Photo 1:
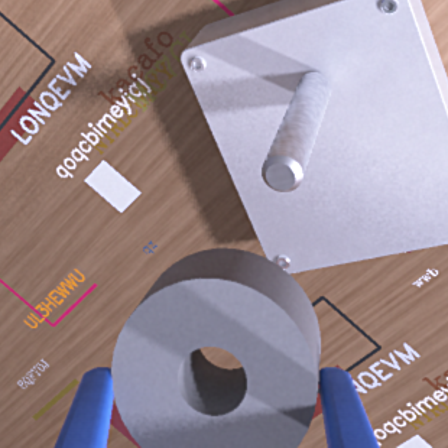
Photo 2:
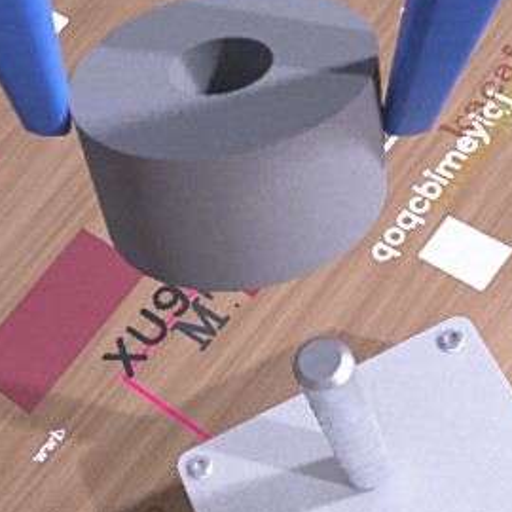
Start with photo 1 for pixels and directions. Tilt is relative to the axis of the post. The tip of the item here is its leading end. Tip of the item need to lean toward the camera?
Yes
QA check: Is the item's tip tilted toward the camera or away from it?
The tip is tilted 20° away from the camera.
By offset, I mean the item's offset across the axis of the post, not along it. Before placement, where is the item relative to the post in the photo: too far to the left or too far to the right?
It's too far to the right.
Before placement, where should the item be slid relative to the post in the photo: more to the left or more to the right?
It should be slid more to the left.
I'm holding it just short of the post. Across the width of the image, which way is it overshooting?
To the right.
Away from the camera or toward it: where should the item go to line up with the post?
Toward it
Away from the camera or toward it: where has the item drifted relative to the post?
Away from it
